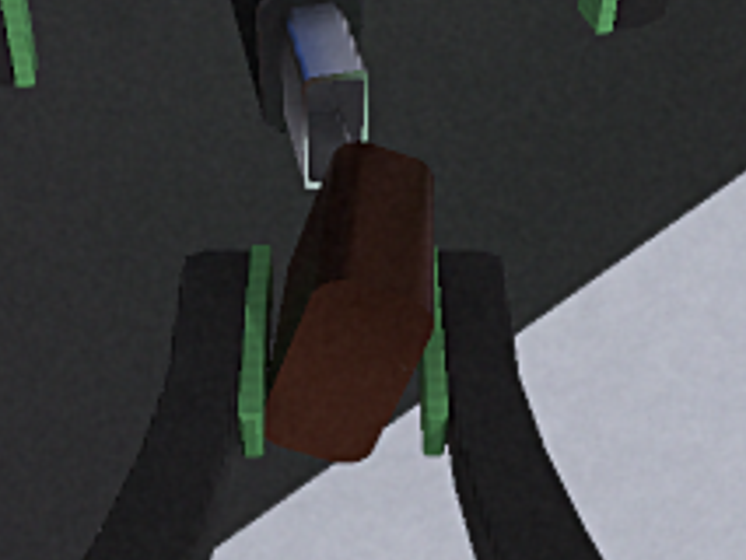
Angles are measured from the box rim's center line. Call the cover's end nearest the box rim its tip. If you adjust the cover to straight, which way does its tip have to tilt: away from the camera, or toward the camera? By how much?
Toward the camera, 17 degrees
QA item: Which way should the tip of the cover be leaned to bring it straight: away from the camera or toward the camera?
The tip should be leaned 17° toward the camera.
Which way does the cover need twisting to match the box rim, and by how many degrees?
Counterclockwise, 20°
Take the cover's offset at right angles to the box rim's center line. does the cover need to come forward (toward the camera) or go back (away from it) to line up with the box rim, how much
forward, 4.3 mm
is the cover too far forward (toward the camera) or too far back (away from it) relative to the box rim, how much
too far back, 4.3 mm
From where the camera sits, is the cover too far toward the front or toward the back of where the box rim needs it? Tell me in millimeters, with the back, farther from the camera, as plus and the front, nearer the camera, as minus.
+4.3 mm
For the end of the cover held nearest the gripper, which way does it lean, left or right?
left
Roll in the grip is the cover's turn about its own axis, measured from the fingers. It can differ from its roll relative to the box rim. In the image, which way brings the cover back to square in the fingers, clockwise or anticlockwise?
anticlockwise
